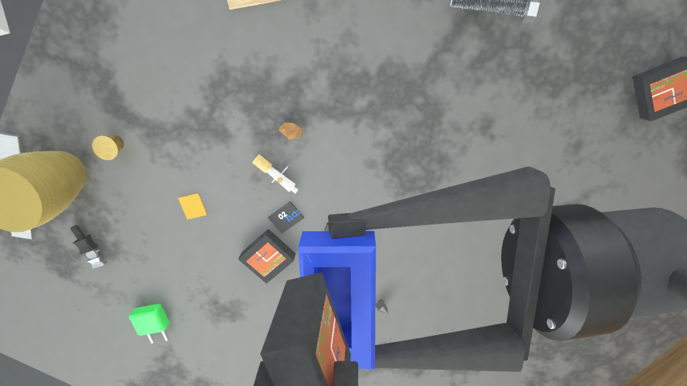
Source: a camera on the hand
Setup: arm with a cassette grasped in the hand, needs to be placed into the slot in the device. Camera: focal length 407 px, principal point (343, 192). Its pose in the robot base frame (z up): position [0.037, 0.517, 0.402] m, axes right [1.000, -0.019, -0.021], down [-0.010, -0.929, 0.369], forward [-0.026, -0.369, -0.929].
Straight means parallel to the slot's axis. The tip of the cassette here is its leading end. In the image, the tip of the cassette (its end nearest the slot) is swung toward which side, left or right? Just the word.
right
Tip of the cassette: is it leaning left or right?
Right.
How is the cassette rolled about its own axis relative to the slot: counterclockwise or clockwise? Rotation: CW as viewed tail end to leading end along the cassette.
counterclockwise
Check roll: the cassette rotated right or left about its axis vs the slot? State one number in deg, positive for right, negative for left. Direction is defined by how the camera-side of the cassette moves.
-16
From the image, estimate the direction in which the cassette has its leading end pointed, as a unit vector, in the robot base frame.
[0.04, -0.04, -1.00]
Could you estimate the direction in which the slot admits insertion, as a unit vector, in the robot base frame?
[0.00, -0.04, -1.00]
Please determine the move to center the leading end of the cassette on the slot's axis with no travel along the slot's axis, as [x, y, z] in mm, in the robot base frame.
[5.4, -2.6, 0.1]
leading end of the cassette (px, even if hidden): (319, 317)
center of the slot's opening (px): (333, 309)
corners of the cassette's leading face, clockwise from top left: (288, 280), (320, 272), (349, 352), (318, 358)
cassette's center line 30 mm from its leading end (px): (310, 368)
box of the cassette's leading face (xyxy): [288, 272, 349, 358]
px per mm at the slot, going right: 2.2
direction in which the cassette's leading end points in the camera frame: [0.06, -0.33, 0.94]
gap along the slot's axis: 9.7 mm
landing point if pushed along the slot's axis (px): (321, 304)
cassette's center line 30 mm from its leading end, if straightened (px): (313, 368)
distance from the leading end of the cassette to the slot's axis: 6.0 mm
